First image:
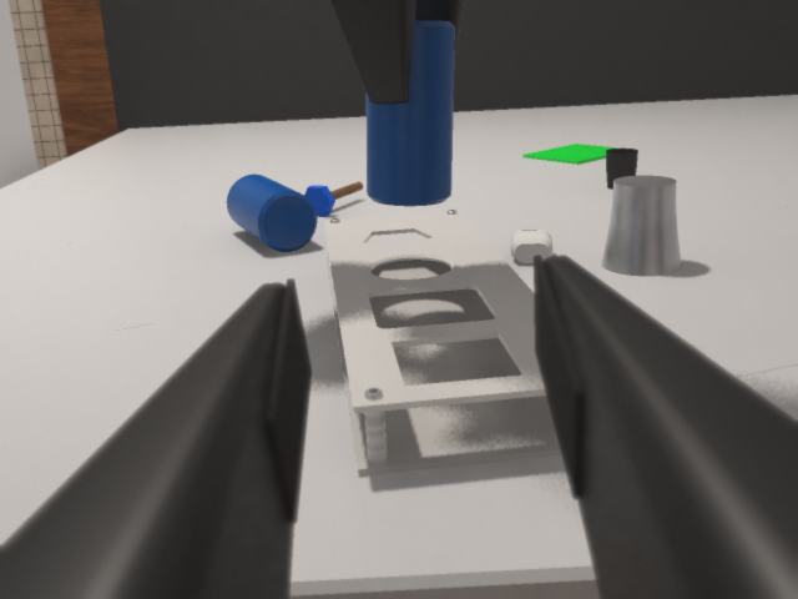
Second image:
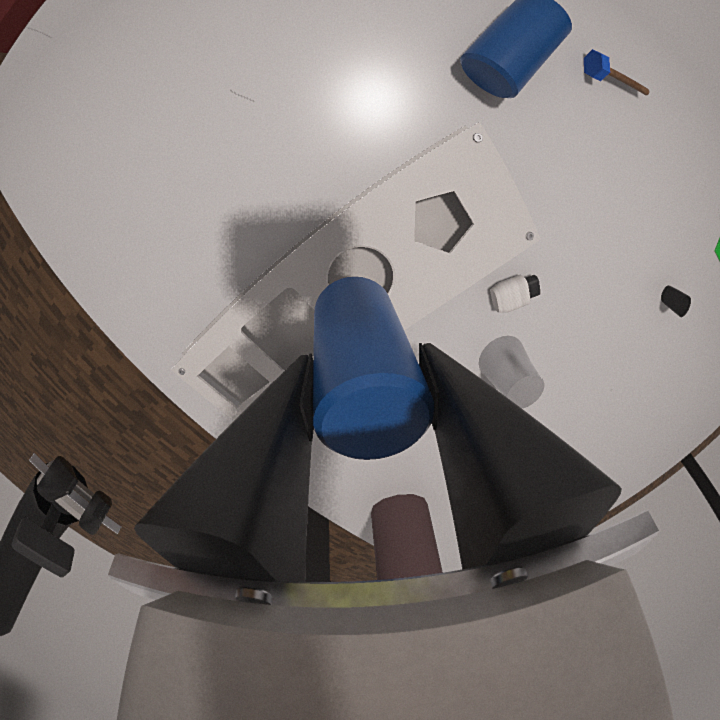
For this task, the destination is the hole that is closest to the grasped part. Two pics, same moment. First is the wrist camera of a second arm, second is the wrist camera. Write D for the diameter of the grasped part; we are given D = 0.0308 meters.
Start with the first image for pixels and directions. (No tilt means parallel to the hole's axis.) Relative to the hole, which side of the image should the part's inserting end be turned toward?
Right

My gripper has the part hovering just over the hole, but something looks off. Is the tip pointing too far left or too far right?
Too far left.

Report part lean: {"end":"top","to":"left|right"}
{"end":"top","to":"right"}

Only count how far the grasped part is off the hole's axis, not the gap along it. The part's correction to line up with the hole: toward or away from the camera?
Away
